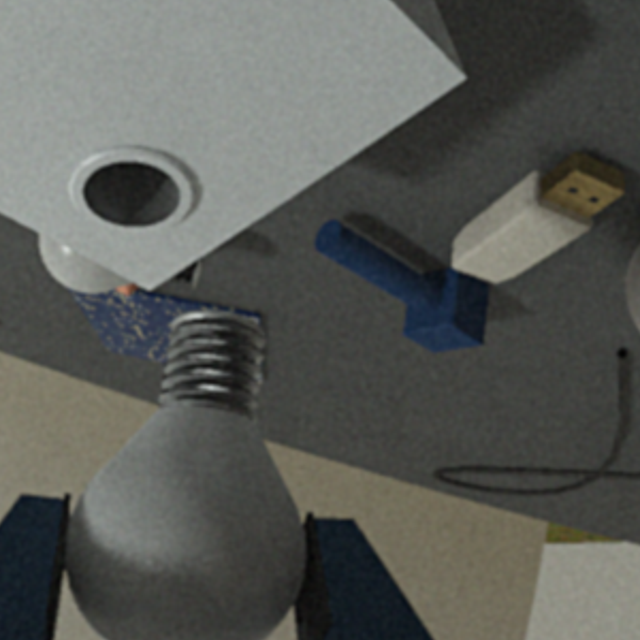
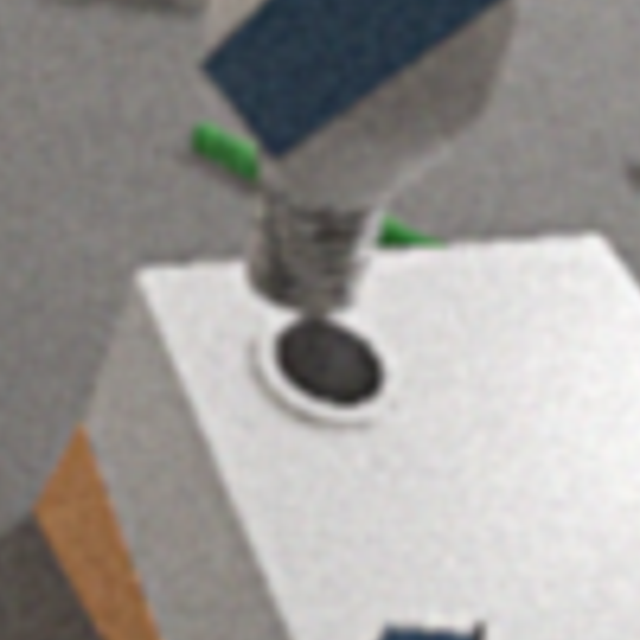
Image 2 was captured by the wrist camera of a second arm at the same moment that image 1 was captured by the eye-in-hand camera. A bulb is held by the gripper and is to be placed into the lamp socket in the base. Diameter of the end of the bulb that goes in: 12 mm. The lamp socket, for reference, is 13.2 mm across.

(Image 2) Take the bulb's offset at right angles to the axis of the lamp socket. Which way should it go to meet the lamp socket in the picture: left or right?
Right

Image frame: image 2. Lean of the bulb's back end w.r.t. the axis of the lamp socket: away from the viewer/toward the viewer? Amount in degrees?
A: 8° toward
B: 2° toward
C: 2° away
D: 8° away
D

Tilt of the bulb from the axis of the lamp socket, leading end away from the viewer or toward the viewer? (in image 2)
toward

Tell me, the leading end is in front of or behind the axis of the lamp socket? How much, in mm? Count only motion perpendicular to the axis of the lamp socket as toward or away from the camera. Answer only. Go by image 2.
in front, 11.0 mm

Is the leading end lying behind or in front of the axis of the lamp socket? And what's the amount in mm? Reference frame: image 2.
in front, 11.0 mm

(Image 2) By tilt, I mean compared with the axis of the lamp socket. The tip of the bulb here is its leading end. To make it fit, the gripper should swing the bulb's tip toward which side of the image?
Left

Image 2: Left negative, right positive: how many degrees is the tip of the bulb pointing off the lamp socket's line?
9°
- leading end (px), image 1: [218, 328]
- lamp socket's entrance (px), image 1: [131, 195]
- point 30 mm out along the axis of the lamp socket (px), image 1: [113, 397]
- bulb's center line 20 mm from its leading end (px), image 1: [195, 488]
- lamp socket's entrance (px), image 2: [329, 361]
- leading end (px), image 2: [301, 283]
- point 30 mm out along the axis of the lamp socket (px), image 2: [426, 153]
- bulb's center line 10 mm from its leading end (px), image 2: [322, 194]
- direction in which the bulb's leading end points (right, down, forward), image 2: [-0.22, 0.87, 0.44]
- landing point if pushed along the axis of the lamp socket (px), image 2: [247, 406]
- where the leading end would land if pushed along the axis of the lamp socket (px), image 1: [218, 218]
